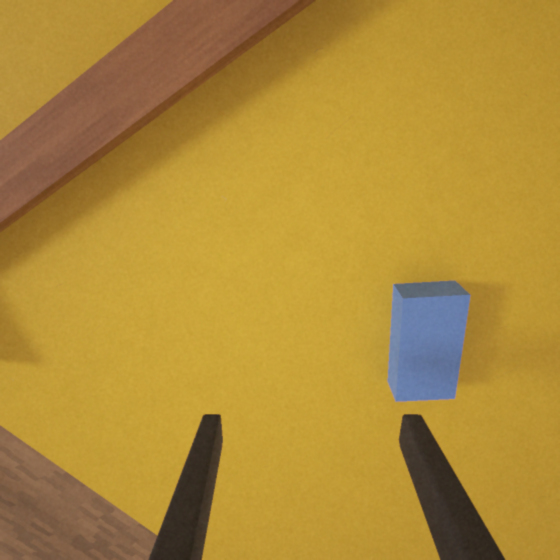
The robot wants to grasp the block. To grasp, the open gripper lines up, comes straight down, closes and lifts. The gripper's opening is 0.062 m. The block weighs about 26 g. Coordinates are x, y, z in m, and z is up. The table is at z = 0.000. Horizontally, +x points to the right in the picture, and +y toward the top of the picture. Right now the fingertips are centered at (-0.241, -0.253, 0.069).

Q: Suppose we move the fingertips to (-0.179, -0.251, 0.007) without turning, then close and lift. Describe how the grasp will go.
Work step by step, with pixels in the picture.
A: Open fingertips: (364, 331) and (489, 331)
Their height above the table: 0.007 m
Way in: clear.
The fingers overlap it by 0.009 m from their tips.
Width at the pads: 0.030 m
Once gripped, the pads press on it head-on.
Weight: about 26 g
Center of mass: (424, 342), 0.006 m horizontally from the middle of where it's gripped
The pads can hold that.
Answer: It's held firmly, and lifts cleanly.

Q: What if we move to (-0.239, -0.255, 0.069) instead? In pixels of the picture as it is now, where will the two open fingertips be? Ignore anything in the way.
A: (229, 432) and (406, 432)

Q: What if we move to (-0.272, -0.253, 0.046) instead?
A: (154, 384) and (307, 384)

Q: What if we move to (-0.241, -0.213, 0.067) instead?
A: (214, 324) and (414, 324)

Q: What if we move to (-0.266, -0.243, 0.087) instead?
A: (127, 446) and (337, 446)
